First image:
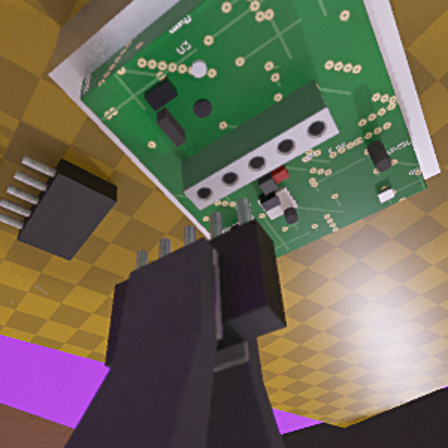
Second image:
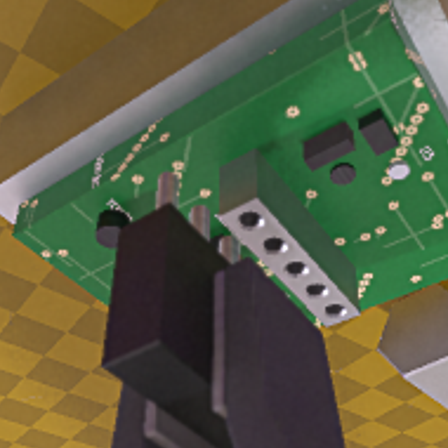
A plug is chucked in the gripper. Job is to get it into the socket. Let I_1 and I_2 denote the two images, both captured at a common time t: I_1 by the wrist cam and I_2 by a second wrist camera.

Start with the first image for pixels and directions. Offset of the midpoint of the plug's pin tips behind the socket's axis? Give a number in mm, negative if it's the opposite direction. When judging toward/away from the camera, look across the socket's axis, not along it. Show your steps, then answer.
The first image: leading end at (189, 229), socket at (257, 163)
The second image: leading end at (229, 243), socket at (295, 269)
Let g be the gap along the axis, d the offset away from the first image's camera, and s the offset to the right in the first image
s ≈ -19.7 mm
In the first image it looks 11.1 mm out along the axis: 0.62 g + 0.78 d + 0.1 s = 11.1
In the second image it looks -10.7 mm across the axis (right is positive): -1.0 d + 0.06 s = -10.7
Solving: g = 9.1 mm, d = 9.5 mm
Final answer: +9.5
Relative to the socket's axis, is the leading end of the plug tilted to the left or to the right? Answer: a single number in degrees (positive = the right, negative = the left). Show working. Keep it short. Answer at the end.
Leading end at (189, 229)
10 mm back along its center line: (189, 258)
If it were straight, that would be at (192, 258)
The difference has a component of 2.3 px to the left
At about 4.01 px/mm, that's 2.3 / 4.01 = 0.6 mm
Its rear end leans asin(0.6 / 10) = 3° that way, so its leading end points to the right
Final answer: +3
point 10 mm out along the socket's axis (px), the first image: (263, 189)
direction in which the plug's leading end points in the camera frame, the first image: [0.01, -0.79, 0.61]
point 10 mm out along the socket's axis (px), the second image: (298, 311)
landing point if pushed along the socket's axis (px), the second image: (229, 202)
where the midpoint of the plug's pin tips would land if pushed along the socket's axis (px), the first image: (187, 205)
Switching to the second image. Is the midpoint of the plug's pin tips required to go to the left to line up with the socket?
no
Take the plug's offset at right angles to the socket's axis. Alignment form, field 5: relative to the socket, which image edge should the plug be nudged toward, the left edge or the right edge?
Right edge
